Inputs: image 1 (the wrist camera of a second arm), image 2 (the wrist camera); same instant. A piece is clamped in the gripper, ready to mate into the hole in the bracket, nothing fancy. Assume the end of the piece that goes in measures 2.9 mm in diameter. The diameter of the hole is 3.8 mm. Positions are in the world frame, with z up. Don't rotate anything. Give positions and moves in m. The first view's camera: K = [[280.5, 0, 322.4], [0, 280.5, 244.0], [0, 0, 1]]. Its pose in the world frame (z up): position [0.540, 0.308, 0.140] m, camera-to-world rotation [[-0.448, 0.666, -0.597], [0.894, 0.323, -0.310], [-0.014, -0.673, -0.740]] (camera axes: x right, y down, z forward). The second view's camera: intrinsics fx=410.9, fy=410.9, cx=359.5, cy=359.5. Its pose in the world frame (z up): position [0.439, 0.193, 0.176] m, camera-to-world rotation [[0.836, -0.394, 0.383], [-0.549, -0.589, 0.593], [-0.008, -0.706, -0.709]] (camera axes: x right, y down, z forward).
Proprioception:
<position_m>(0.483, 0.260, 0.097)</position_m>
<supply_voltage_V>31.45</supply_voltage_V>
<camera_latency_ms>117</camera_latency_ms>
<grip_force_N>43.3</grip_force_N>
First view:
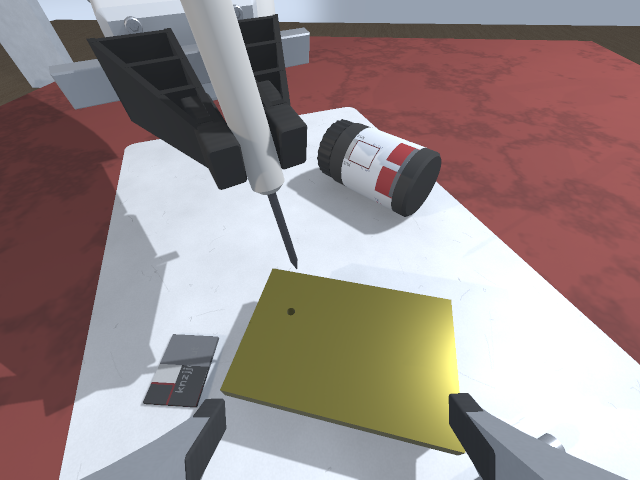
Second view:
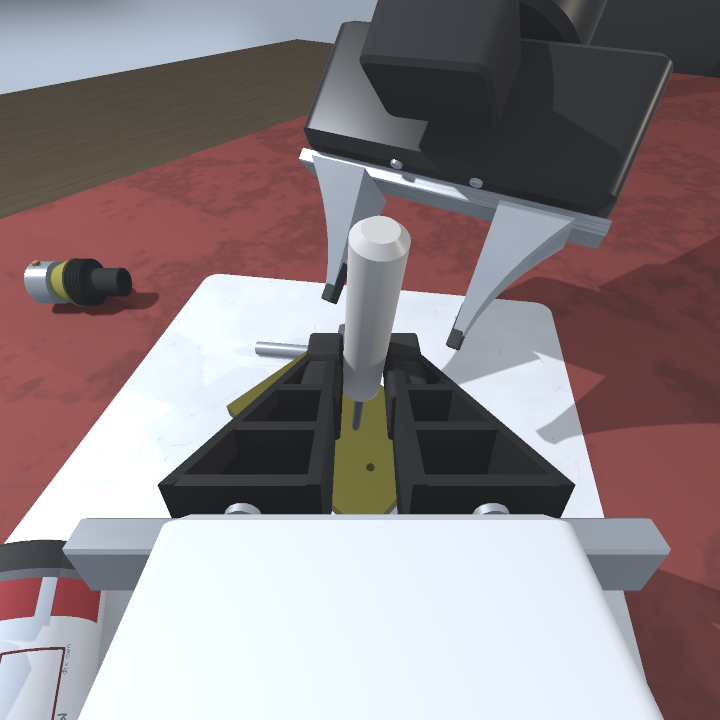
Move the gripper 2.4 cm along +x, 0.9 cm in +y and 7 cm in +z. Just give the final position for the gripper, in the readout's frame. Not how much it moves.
(0.507, 0.269, 0.167)

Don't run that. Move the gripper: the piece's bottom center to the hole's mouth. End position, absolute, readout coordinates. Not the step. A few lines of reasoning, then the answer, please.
Now at (0.483, 0.260, 0.097)
Move by (0.005, -0.003, -0.027)
x: 0.483 + 0.005 = 0.488
y: 0.260 - 0.003 = 0.257
z: 0.097 - 0.027 = 0.070
Final answer: (0.488, 0.257, 0.070)

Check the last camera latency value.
117 ms
